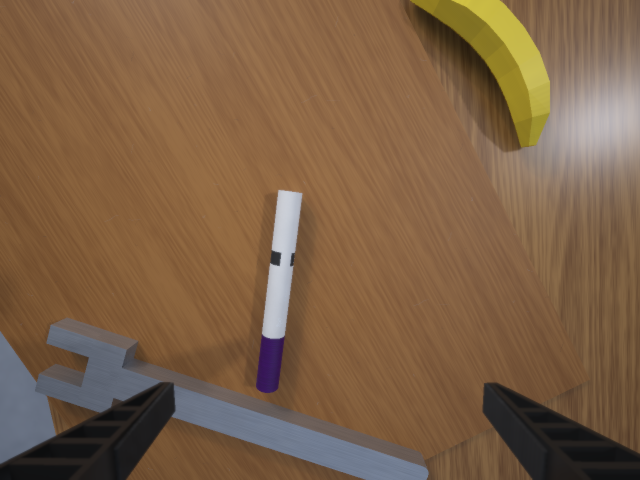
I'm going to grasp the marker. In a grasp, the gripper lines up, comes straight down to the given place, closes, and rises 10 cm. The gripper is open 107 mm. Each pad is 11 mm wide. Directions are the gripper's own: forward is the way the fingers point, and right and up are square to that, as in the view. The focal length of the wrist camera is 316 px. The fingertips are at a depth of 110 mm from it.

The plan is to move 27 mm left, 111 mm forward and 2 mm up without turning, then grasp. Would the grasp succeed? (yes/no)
yes
